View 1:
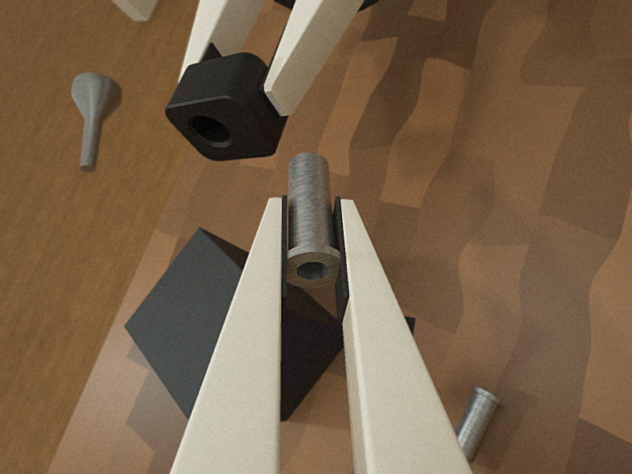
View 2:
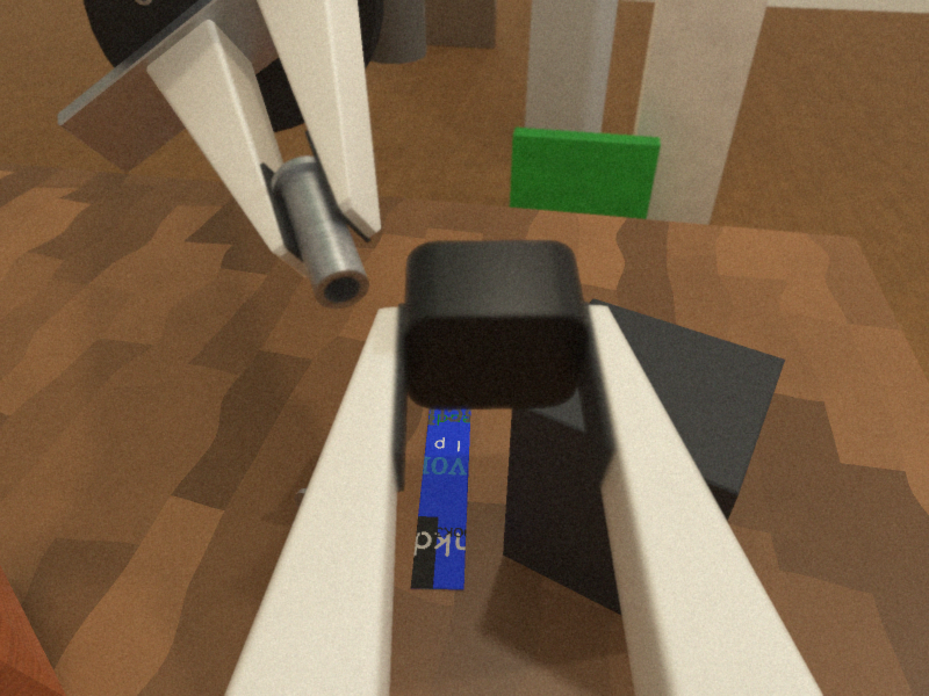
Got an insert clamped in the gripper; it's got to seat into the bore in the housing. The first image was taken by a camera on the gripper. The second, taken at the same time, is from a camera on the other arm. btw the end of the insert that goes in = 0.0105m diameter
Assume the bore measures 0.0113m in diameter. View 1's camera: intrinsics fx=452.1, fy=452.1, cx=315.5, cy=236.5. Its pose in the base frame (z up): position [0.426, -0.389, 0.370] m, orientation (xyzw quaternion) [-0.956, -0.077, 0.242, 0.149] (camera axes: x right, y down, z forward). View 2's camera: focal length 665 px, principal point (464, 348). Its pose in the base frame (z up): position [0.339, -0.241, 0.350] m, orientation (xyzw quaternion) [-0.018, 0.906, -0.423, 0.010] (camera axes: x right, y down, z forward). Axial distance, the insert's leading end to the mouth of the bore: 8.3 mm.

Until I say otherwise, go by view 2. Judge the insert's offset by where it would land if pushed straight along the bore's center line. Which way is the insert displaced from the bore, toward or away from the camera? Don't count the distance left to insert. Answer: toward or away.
away

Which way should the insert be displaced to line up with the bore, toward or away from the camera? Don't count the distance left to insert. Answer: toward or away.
toward

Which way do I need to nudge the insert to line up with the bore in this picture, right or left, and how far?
Right, 30 mm
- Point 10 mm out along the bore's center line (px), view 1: (197, 160)

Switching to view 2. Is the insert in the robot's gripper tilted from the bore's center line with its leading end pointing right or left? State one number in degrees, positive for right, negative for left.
19

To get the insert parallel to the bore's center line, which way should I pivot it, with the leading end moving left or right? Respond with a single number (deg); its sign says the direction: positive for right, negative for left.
-19

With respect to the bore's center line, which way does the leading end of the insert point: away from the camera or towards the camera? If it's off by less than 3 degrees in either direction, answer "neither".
neither
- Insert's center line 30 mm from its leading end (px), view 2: (307, 189)
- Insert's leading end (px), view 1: (308, 167)
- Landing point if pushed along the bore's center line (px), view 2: (338, 323)
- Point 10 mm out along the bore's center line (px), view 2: (504, 248)
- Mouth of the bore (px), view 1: (210, 132)
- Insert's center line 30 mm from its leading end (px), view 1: (312, 263)
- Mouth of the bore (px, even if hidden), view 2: (507, 287)
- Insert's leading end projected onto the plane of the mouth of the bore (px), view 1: (316, 142)
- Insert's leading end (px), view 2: (342, 289)

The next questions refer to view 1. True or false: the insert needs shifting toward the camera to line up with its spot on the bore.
False

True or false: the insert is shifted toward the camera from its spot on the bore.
True

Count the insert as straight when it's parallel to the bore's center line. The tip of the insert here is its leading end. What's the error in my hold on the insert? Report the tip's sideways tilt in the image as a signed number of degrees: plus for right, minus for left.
-12°

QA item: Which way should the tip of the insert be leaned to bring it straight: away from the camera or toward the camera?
The tip should be leaned 16° toward the camera.

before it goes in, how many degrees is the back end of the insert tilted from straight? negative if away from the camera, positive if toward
+16°
